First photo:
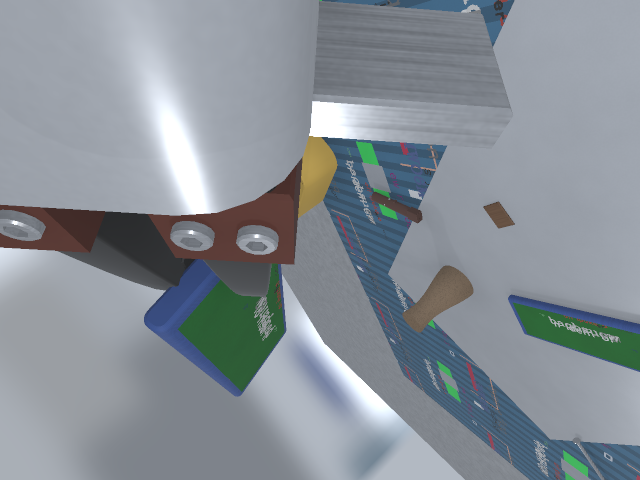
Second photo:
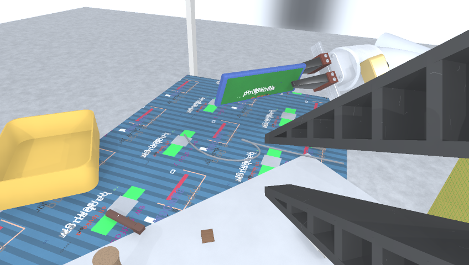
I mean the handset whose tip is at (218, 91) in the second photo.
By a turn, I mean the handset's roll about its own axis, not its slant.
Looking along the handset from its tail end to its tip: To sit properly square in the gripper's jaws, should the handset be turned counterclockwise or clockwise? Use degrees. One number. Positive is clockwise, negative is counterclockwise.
-31
